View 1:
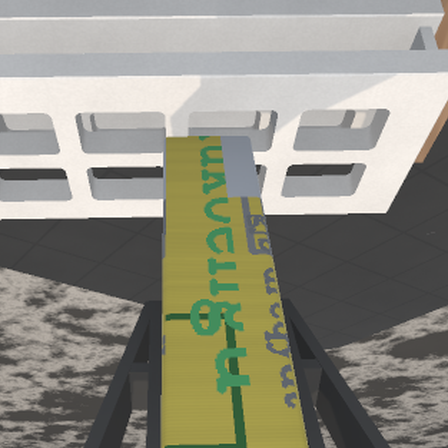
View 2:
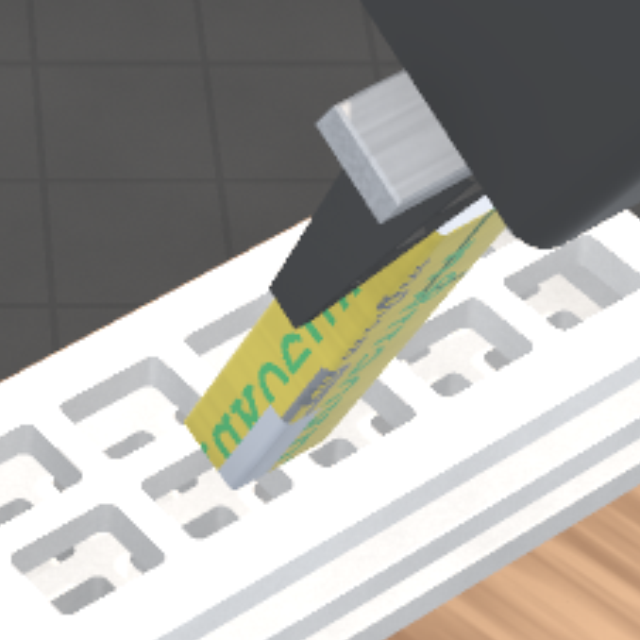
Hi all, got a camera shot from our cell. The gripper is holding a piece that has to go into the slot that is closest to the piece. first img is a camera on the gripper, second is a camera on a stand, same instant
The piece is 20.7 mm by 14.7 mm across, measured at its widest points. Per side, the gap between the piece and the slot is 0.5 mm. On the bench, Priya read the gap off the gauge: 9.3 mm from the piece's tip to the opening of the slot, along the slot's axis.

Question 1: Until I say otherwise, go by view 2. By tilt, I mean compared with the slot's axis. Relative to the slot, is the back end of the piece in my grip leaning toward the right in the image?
Yes
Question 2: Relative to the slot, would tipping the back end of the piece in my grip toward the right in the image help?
No
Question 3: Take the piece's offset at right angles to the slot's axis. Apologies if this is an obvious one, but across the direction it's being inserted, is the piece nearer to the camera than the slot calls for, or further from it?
further
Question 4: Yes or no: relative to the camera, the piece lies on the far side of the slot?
Yes
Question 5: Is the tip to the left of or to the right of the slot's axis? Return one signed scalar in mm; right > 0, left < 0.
5
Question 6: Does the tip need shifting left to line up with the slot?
yes
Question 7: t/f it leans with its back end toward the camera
true
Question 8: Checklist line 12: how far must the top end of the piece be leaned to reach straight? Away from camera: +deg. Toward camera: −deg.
14°
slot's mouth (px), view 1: [231, 132]
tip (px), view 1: [206, 162]
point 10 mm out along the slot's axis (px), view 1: [234, 164]
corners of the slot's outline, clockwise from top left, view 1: [188, 111], [279, 110], [270, 151], [187, 152]
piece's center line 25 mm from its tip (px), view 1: [211, 226]
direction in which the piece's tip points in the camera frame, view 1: [-0.02, -0.67, 0.74]
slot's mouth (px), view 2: [217, 484]
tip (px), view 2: [254, 429]
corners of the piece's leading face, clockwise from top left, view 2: [180, 420], [276, 367], [328, 438], [232, 492]
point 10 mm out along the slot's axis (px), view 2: [223, 443]
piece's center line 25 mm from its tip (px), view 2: [310, 360]
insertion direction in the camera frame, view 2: [0.00, 0.63, 0.78]
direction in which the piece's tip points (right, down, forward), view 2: [-0.20, 0.37, 0.90]
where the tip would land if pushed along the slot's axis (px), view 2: [248, 467]
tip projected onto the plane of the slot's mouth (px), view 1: [204, 132]
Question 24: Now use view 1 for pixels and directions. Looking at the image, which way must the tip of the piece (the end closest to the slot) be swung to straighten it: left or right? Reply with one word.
right
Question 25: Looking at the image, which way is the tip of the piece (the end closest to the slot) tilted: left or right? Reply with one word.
left
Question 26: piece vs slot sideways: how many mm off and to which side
7 mm, left
